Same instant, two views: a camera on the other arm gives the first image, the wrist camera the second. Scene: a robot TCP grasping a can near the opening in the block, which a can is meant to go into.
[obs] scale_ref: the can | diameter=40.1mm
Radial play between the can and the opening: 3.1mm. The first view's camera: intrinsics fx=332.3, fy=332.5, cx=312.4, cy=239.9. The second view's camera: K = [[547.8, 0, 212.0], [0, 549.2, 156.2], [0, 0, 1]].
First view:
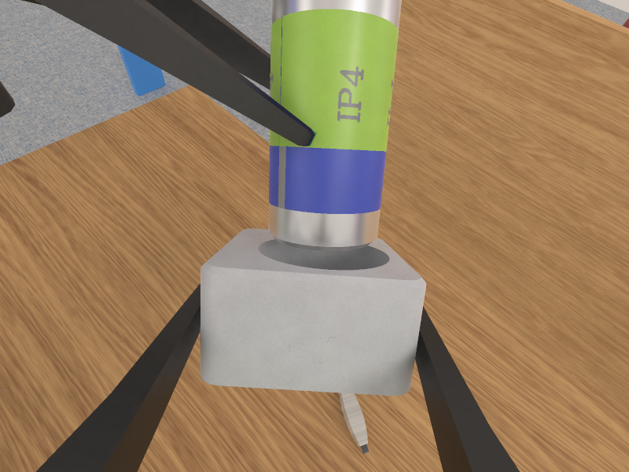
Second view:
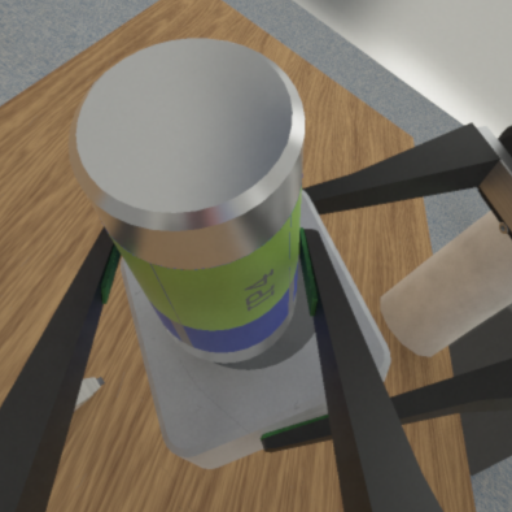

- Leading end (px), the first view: (322,236)
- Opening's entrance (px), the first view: (323,250)
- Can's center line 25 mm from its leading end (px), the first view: (326,168)
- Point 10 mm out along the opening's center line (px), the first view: (325,223)
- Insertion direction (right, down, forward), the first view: [-0.07, 0.98, 0.20]
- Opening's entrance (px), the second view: (247,288)
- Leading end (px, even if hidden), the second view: (226,293)
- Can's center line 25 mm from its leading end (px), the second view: (218,258)
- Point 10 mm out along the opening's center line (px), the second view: (242,276)
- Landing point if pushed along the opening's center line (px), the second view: (228,297)
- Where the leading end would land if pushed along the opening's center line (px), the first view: (321,246)

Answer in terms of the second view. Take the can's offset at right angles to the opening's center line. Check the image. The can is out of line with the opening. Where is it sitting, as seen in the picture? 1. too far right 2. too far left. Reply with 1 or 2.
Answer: 2

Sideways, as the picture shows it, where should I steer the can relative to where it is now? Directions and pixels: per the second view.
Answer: Further right

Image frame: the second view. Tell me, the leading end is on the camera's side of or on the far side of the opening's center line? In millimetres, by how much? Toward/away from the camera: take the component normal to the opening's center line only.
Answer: 0.4 mm to the camera's side

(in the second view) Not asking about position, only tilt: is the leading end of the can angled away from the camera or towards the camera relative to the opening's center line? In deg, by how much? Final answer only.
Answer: 2° away

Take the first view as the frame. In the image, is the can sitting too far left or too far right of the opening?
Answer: Left

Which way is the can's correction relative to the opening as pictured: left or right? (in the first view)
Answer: Right

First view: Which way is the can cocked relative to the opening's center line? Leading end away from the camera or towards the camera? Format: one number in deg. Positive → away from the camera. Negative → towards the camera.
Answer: 4

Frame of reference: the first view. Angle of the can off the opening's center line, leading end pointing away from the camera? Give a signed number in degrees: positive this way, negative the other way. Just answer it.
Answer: 4

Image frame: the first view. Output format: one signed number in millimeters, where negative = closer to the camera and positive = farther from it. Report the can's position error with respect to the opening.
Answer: 6.1

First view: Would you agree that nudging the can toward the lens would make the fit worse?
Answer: No
